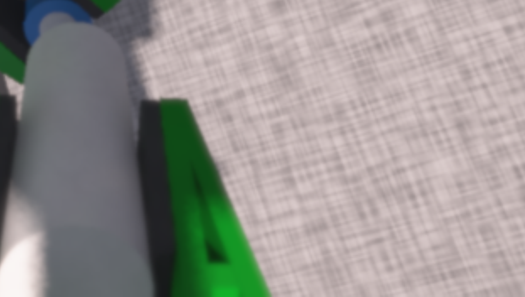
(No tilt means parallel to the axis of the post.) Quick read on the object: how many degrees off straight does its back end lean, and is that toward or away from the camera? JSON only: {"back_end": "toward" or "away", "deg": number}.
{"back_end": "toward", "deg": 8.1}

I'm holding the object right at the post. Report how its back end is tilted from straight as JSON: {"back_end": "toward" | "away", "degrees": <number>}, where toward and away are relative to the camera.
{"back_end": "toward", "degrees": 8.1}

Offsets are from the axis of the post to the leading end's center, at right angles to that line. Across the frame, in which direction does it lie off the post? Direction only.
right

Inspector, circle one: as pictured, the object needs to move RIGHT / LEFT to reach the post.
Left

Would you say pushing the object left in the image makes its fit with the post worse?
No
